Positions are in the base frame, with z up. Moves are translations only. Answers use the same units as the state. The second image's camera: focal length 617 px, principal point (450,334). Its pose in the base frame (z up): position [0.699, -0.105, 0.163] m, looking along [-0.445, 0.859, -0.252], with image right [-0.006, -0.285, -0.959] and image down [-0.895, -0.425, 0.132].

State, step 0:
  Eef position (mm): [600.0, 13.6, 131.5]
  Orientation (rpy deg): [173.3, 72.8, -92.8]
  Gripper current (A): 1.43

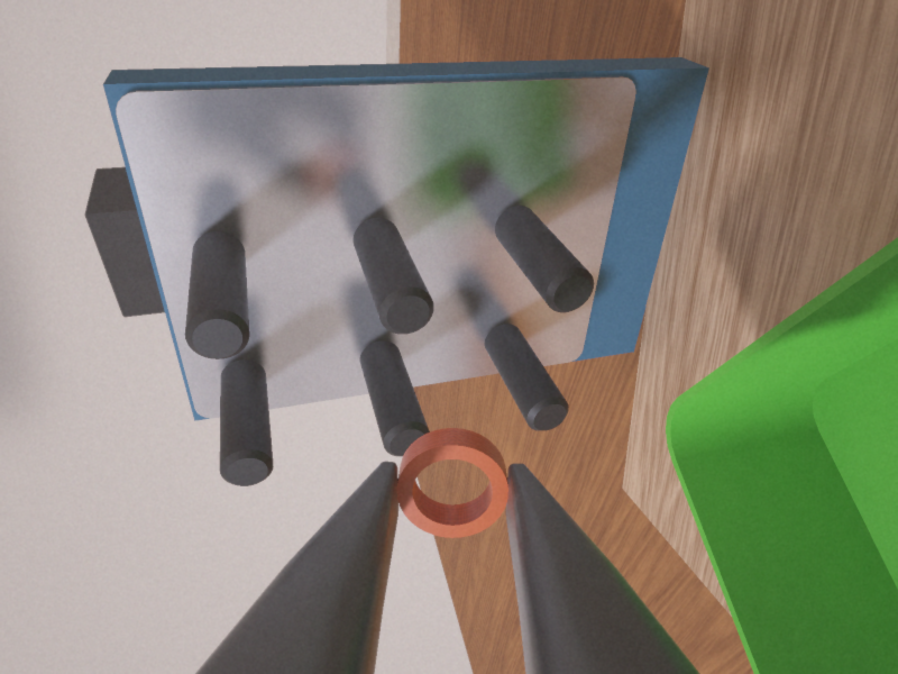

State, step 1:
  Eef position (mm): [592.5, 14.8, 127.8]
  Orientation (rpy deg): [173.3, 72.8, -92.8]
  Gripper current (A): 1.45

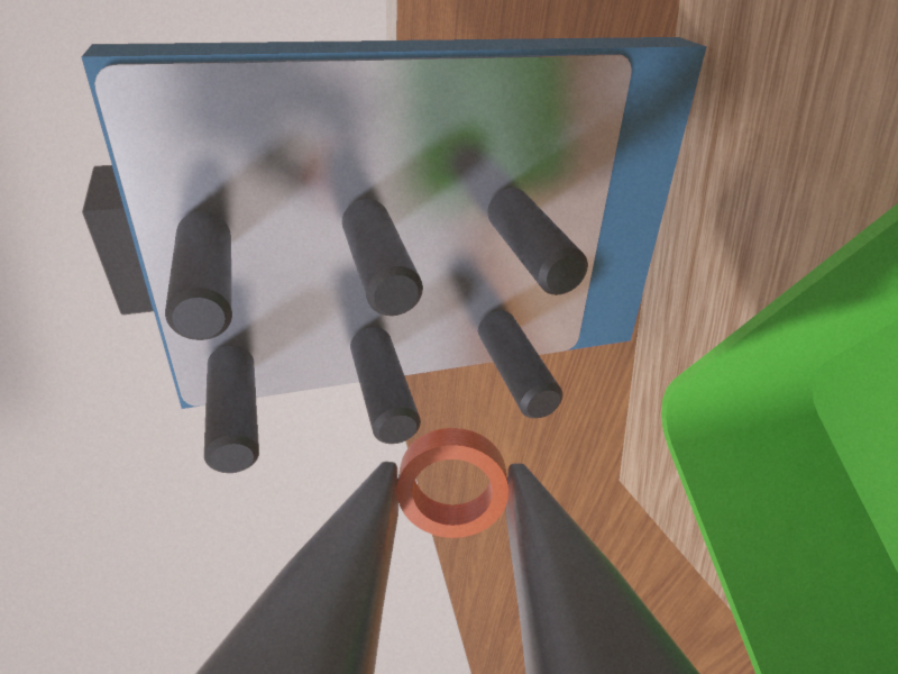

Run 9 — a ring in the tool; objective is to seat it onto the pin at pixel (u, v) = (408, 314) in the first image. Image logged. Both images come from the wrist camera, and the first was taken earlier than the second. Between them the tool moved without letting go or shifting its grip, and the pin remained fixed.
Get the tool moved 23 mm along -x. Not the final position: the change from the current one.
[-23.0, 0.0, 0.0]
